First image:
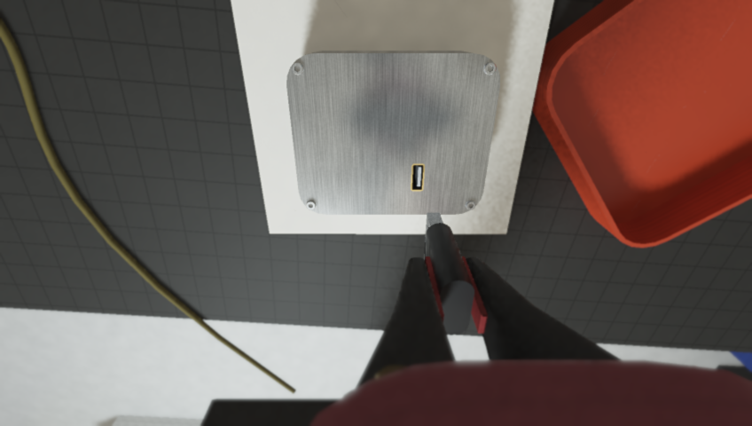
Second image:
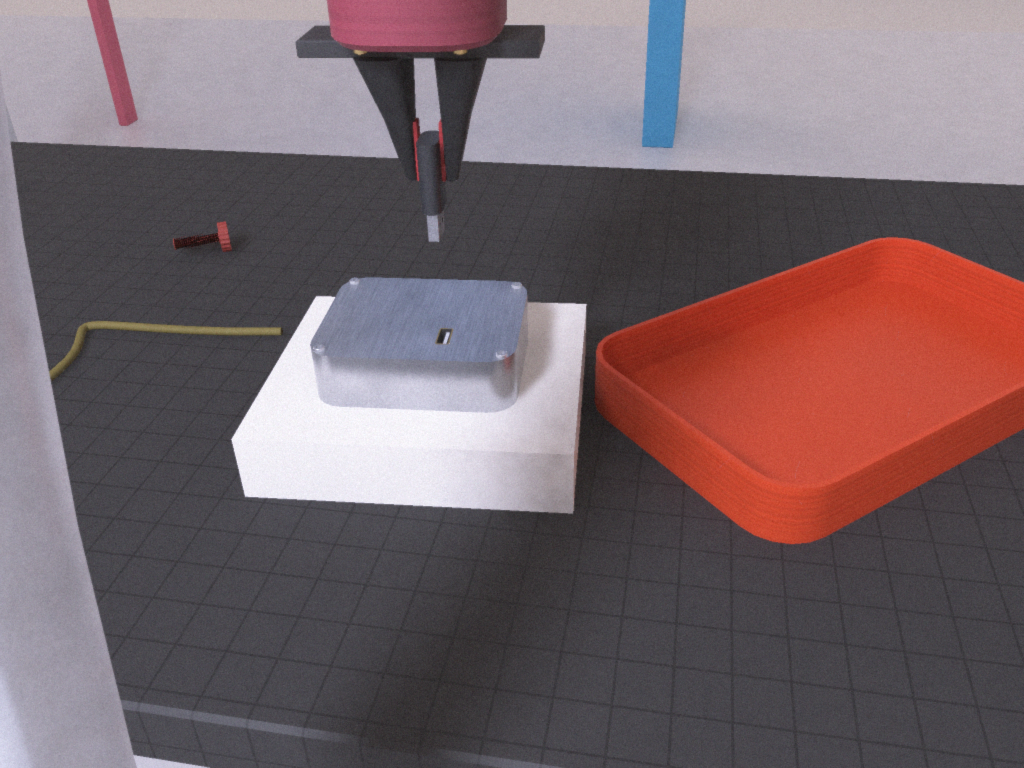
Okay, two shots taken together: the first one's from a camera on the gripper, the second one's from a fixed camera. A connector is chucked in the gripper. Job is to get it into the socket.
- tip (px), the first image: [432, 227]
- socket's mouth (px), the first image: [417, 177]
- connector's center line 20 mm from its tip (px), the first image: [441, 261]
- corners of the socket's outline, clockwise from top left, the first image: [413, 165], [423, 165], [422, 189], [411, 189]
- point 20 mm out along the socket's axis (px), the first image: [422, 195]
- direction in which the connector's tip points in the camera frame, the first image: [0.00, -0.46, 0.89]
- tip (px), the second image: [436, 235]
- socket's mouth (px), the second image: [444, 336]
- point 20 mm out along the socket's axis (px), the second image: [441, 294]
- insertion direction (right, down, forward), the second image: [0.03, 0.83, 0.55]
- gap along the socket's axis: 46.8 mm
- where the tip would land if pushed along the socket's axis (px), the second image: [444, 336]
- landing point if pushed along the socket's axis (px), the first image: [417, 177]
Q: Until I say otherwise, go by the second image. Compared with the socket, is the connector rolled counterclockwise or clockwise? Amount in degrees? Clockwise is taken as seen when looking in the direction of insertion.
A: 0°
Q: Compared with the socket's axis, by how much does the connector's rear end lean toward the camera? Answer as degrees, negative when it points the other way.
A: 0
